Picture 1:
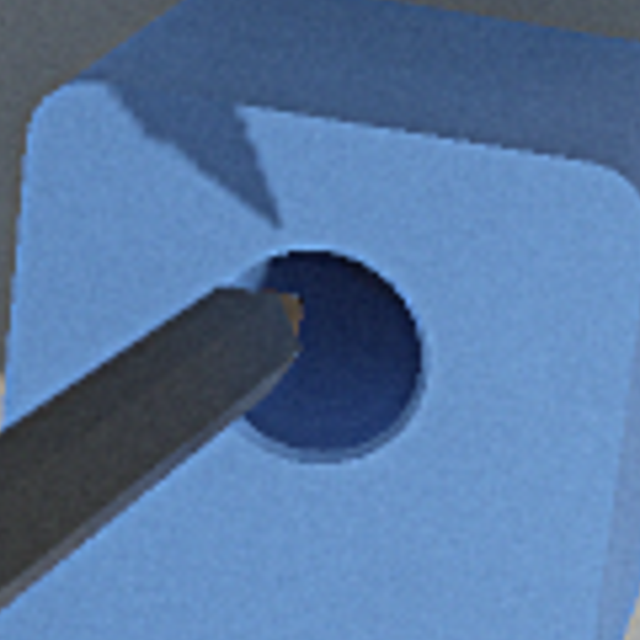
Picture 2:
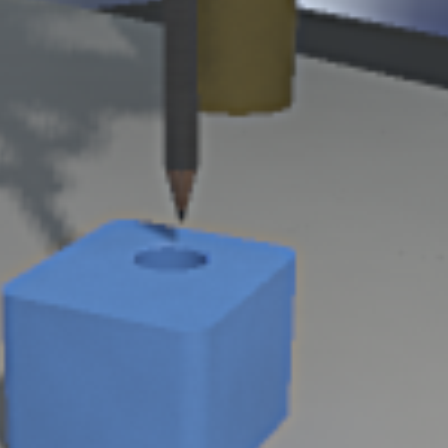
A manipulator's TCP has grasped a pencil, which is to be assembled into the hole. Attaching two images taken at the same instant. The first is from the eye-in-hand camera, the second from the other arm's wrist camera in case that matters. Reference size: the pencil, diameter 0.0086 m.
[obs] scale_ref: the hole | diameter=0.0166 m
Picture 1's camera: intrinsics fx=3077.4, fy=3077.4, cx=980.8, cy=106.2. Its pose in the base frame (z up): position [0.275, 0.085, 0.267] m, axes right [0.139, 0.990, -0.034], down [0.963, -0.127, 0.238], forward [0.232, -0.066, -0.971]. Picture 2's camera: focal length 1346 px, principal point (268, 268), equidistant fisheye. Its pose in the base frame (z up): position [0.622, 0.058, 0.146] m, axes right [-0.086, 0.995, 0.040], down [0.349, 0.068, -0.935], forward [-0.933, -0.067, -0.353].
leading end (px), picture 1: (297, 299)
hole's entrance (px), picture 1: (313, 354)
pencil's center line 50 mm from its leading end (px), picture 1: (41, 489)
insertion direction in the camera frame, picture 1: [0.03, -0.24, 0.97]
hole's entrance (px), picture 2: (170, 256)
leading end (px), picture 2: (181, 222)
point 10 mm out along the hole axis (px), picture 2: (171, 214)
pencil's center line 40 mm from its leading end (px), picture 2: (180, 46)
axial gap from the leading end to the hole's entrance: 0.61 cm
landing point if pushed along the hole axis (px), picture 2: (181, 247)
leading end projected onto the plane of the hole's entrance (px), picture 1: (317, 276)

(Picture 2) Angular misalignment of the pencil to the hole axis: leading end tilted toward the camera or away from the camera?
toward

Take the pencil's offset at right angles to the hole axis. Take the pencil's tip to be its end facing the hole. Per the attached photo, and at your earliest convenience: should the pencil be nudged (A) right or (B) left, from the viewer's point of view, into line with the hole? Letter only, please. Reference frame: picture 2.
B

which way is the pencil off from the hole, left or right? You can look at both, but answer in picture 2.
right

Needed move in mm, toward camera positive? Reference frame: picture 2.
5.9 mm

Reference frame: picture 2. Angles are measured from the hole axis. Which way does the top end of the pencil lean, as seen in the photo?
Left

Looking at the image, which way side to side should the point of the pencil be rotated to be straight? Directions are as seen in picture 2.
Left

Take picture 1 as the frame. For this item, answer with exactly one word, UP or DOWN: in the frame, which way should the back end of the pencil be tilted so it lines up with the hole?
DOWN

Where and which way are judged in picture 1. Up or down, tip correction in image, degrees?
Up 4°
